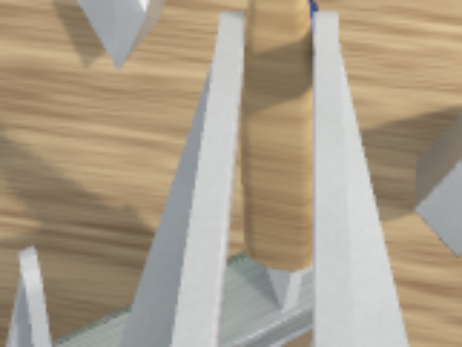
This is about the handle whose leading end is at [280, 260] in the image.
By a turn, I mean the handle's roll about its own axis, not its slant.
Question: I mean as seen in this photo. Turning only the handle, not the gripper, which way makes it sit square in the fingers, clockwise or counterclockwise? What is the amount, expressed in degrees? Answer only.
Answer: counterclockwise, 10.1 deg
